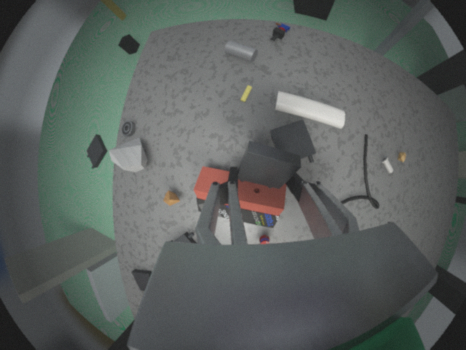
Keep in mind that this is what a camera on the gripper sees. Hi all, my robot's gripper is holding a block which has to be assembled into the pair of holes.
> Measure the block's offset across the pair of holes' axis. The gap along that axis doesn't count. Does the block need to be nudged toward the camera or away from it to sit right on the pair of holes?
Toward it

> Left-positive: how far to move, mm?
15.6 mm

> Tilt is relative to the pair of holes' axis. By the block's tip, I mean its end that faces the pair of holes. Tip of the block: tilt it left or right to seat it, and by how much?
Right by 10.3°

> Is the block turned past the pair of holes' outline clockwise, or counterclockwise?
counterclockwise

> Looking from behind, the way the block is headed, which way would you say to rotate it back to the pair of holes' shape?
Clockwise.

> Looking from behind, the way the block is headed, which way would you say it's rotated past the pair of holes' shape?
Counterclockwise.

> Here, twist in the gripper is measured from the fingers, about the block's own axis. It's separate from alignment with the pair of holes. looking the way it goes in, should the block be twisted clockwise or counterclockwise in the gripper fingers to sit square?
counterclockwise

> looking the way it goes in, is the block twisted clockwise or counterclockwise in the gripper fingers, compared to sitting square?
clockwise
